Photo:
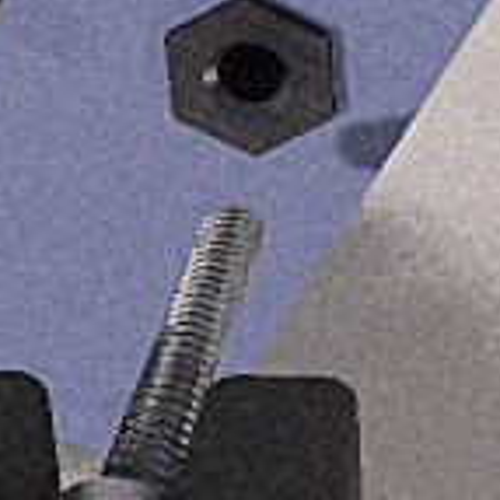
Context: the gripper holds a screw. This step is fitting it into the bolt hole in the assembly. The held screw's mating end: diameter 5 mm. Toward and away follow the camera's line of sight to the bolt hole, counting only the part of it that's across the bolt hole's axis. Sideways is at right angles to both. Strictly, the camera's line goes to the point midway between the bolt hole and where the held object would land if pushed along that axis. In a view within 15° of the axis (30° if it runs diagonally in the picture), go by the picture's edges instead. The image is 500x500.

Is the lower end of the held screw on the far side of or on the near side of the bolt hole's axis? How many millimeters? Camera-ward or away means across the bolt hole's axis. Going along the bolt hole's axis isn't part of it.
far side, 7.9 mm
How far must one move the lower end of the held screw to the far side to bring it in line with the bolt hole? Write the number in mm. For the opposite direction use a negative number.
-7.9
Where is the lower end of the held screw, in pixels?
(234, 229)
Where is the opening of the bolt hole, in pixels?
(249, 79)
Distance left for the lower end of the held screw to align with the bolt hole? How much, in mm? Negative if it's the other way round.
+2.9
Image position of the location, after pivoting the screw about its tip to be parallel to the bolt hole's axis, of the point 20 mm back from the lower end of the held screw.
(160, 448)
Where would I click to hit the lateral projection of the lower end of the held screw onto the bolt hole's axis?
(227, 139)
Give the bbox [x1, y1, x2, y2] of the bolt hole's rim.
[214, 49, 284, 109]
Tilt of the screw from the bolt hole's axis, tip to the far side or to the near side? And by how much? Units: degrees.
far side, 4°
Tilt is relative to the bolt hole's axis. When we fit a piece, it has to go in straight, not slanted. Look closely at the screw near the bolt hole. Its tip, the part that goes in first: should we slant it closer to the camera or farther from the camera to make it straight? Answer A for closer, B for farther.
A
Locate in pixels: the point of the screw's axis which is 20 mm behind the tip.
(158, 432)
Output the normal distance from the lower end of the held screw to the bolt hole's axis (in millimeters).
8.4 mm
